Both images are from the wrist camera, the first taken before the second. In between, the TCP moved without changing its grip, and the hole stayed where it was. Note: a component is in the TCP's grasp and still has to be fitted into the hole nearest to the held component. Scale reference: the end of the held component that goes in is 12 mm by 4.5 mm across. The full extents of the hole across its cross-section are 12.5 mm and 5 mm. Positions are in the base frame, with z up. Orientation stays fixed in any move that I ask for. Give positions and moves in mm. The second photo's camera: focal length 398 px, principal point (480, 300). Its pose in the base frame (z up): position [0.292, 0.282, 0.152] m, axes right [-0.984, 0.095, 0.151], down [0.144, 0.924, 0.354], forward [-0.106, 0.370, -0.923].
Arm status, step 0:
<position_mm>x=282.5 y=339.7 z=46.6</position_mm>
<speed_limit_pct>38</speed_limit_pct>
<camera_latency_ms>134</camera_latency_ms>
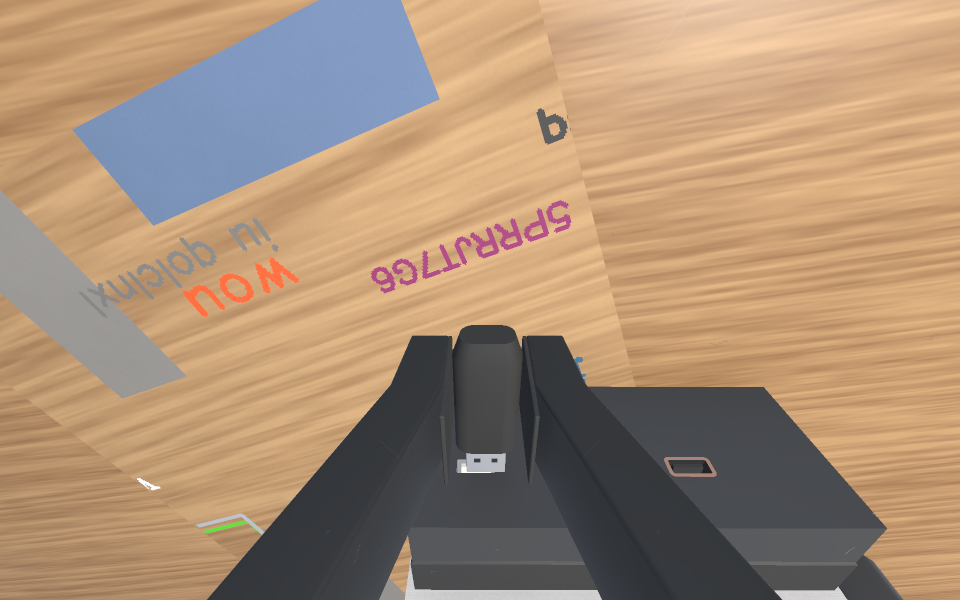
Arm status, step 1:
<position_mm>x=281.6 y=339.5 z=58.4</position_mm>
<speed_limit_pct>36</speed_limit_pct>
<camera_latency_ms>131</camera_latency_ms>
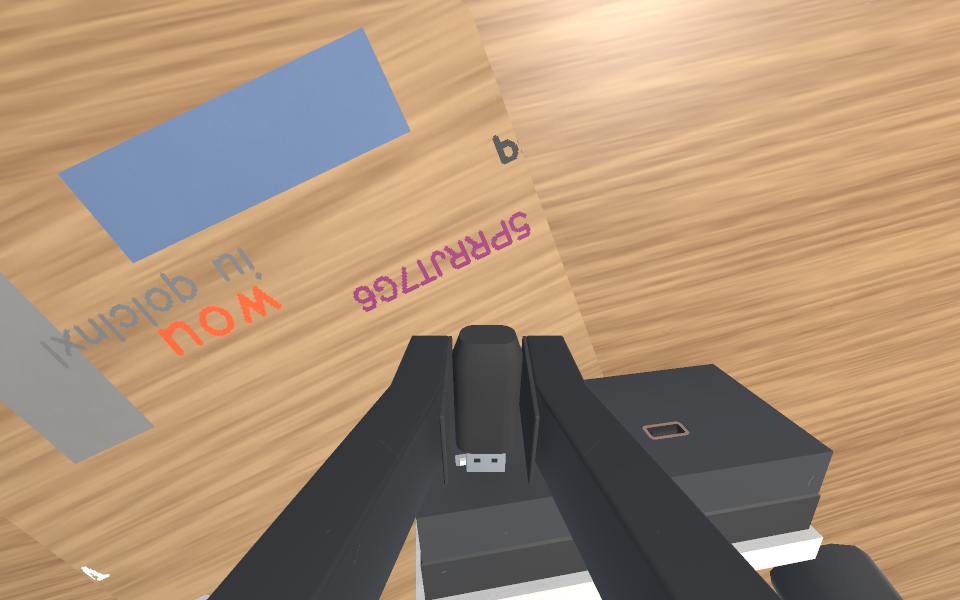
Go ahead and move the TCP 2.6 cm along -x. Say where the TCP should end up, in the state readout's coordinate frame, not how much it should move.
x=255.6 y=339.5 z=58.4
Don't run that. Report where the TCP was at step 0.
x=282.5 y=339.7 z=46.6
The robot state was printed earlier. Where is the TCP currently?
x=281.6 y=339.5 z=58.4
